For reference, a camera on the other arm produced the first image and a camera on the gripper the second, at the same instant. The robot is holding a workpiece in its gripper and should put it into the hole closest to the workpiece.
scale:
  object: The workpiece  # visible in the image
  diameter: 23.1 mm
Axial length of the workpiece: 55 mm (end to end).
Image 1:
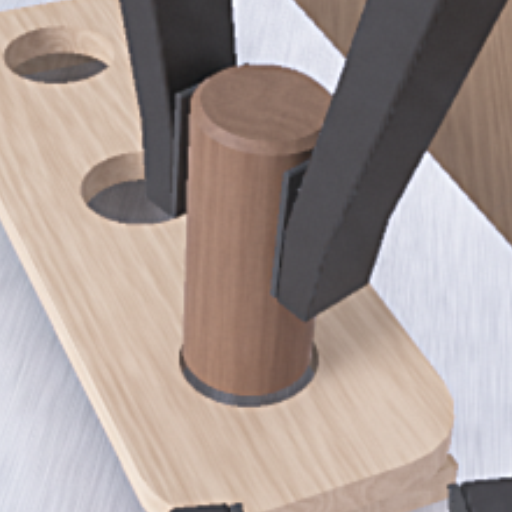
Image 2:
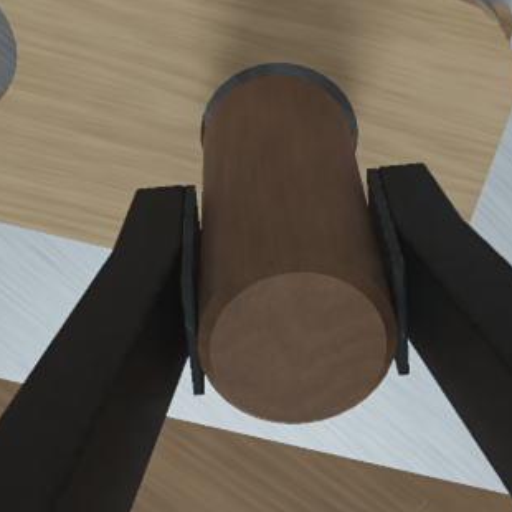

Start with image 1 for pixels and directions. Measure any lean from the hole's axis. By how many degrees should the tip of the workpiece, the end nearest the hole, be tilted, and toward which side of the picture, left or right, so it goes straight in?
3° to the right
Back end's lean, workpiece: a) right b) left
a
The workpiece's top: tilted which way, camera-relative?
Toward the camera.
